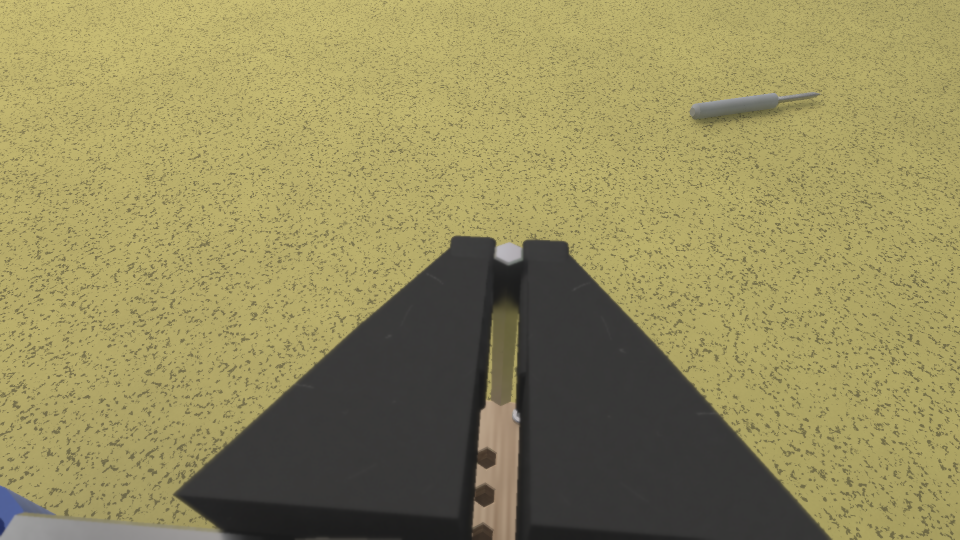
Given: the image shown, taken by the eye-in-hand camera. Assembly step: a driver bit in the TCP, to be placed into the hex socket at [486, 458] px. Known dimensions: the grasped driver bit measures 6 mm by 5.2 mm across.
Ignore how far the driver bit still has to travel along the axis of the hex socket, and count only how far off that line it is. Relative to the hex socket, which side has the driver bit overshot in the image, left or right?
Right
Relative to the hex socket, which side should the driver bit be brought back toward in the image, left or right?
Left
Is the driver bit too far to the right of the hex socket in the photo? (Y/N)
Y
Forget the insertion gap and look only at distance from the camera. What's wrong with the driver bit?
Too far from the camera.
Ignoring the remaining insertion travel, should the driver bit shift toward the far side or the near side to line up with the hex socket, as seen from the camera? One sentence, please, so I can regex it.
It should shift toward the near side.
